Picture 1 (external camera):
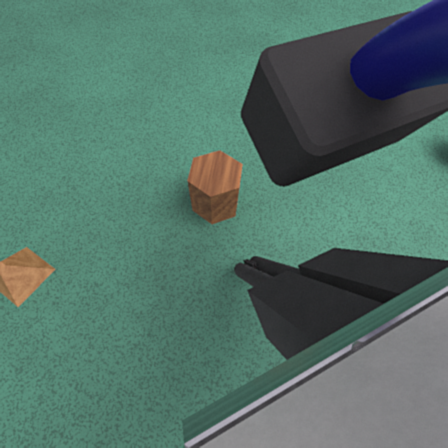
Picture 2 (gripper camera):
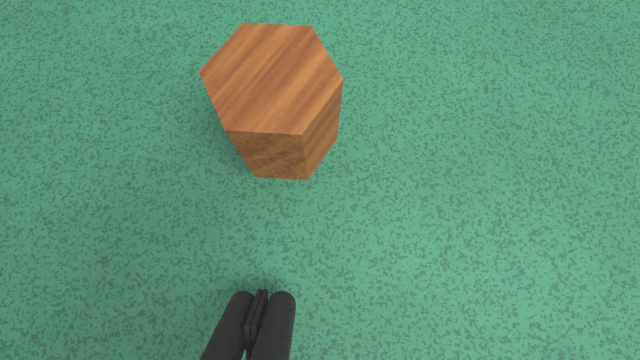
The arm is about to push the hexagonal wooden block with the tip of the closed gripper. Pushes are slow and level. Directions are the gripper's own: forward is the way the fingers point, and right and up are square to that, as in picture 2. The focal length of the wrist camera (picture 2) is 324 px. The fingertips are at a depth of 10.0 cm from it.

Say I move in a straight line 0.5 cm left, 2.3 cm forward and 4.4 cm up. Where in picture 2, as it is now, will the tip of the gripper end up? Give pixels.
[255, 154]

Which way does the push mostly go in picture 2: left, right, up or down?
up

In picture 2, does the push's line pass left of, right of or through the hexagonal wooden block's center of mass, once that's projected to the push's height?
Left of it

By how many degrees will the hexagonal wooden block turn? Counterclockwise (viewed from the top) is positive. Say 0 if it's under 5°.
-8

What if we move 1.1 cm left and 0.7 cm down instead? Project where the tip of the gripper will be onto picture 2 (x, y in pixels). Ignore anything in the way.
[230, 323]

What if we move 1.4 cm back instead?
[254, 332]
